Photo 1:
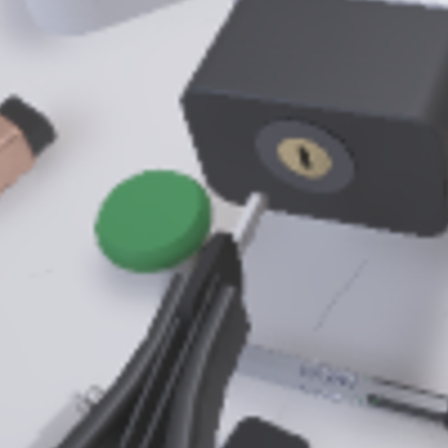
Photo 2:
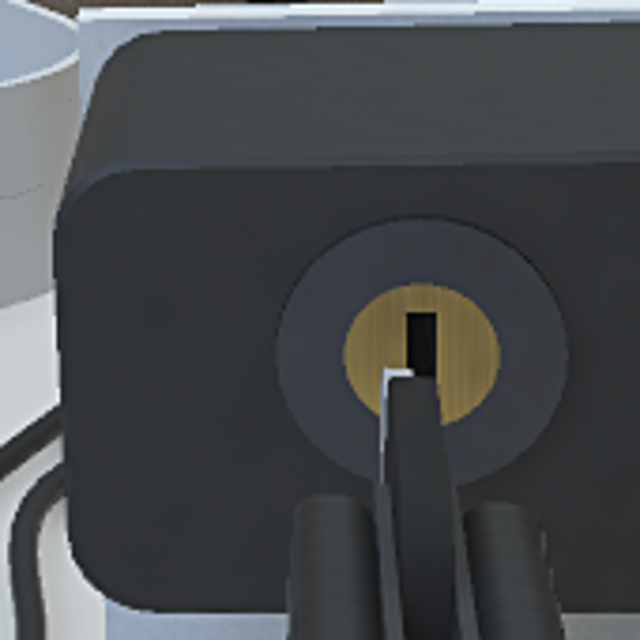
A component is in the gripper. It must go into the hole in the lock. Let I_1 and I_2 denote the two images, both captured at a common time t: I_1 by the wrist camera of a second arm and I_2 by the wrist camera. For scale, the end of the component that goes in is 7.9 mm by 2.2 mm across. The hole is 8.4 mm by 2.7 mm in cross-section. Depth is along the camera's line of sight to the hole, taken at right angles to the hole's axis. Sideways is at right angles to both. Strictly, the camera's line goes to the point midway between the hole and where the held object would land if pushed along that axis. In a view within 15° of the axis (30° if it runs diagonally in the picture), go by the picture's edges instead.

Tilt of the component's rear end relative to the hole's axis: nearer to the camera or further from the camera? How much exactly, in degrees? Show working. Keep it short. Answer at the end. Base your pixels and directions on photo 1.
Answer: If it were straight, the component would be seen about 56° from end-on
It's seen about 55° from end-on
Its rear end leans 56 - 55 = 1° nearer to the camera, so its leading end points further from the camera
So: Nearer, 1 degree

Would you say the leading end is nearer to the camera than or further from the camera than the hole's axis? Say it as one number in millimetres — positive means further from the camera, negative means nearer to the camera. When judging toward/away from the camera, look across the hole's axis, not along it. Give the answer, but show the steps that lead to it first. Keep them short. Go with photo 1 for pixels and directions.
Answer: Photo 1: leading end at (262, 197), hole at (304, 157)
Photo 2: leading end at (393, 398), hole at (421, 356)
Let g be the gap along the axis, d the offset away from photo 1's camera, and s the offset to the right in photo 1
s ≈ -5.3 mm
In photo 1 it looks 12.8 mm out along the axis: 0.8 g + 0.6 d + 0.01 s = 12.8
In photo 2 it looks -2.7 mm across the axis (right is positive): -0.53 d + 0.85 s = -2.7
Solving: g = 18.6 mm, d = -3.4 mm
So: -3.4
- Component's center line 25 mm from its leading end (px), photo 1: (222, 278)
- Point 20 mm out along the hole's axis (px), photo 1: (277, 218)
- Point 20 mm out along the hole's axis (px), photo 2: (436, 466)
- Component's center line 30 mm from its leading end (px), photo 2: (411, 598)
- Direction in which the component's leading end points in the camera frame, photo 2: [0.08, -0.17, 0.98]
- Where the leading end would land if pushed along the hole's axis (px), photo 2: (383, 301)
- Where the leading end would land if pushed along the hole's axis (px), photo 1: (289, 141)
